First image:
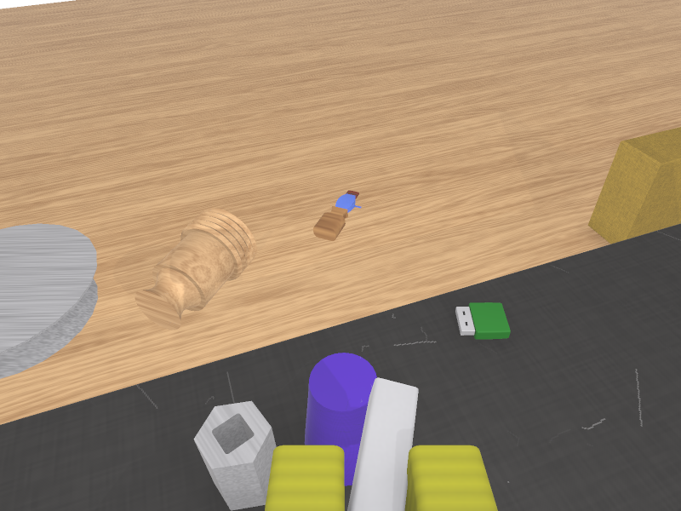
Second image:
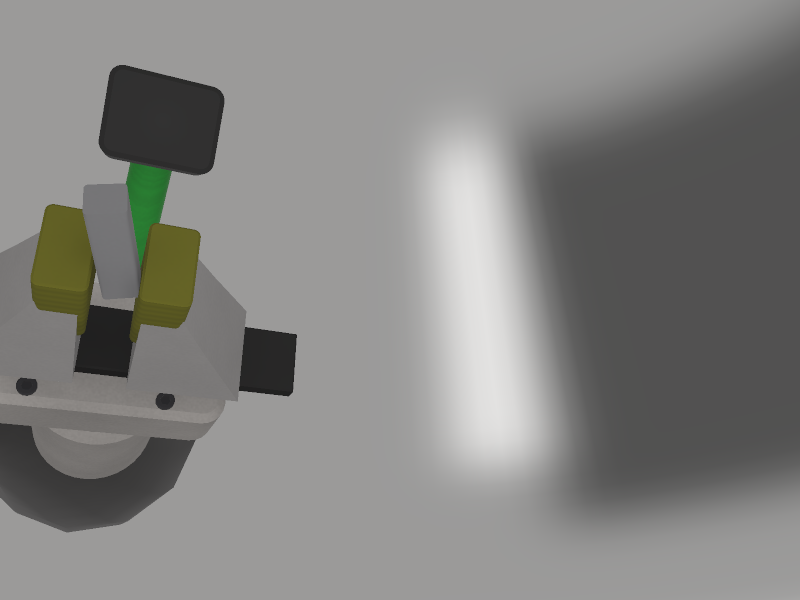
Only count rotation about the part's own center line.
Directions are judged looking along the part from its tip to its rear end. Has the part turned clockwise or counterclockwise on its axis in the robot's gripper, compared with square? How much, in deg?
Counterclockwise, 7 degrees
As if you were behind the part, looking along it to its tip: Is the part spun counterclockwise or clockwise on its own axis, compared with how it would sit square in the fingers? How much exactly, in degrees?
Clockwise, 7 degrees
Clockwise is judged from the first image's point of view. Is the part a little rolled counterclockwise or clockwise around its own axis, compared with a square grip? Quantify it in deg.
Clockwise, 7 degrees
